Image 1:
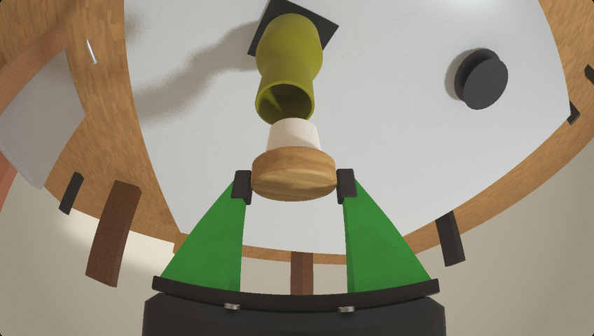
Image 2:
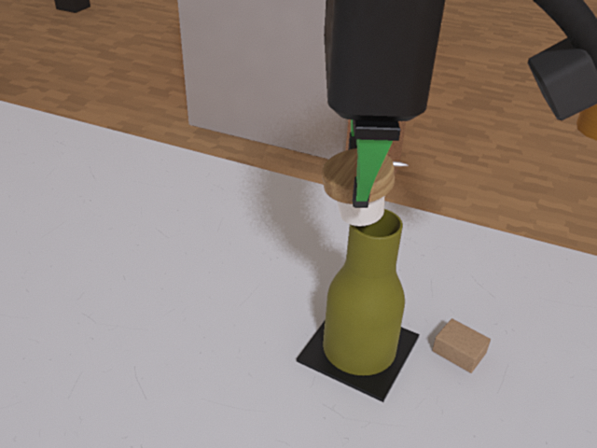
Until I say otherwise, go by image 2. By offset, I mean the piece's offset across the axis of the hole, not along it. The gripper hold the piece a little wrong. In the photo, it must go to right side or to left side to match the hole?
Right side
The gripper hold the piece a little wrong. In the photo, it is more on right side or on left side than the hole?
Left side
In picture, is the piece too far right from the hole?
No
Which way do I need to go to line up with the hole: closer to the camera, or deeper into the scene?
Deeper into the scene.
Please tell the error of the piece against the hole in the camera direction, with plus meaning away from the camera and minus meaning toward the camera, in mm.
-5.5 mm
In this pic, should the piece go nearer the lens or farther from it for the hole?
Farther
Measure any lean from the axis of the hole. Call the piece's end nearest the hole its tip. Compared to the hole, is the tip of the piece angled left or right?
Right.
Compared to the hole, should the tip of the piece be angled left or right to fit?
Left.
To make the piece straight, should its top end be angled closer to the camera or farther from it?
It should be angled farther from the camera.
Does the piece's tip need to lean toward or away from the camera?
It needs to lean toward the camera.
